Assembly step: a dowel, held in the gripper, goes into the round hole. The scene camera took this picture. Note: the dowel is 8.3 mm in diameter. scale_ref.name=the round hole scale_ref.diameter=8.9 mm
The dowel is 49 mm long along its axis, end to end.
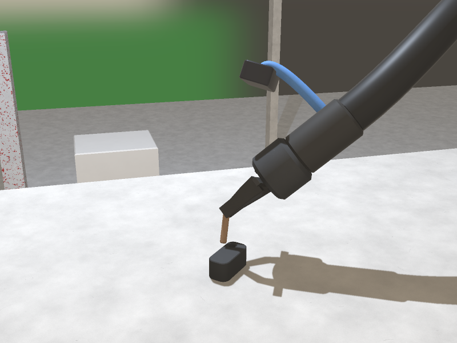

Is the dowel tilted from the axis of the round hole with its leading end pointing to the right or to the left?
left
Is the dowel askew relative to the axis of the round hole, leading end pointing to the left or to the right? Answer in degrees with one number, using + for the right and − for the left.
-6
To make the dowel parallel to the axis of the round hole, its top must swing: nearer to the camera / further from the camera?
nearer
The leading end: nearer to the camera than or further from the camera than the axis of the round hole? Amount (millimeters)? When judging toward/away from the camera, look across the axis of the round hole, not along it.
Hard to tell from this view: probably between 5.0 mm nearer and 6.0 mm further. A closer look or another angle would help.
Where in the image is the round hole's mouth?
(232, 245)
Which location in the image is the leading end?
(223, 243)
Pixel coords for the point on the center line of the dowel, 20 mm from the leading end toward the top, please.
(224, 227)
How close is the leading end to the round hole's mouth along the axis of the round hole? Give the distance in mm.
2.3 mm
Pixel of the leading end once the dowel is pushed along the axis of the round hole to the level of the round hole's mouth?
(223, 244)
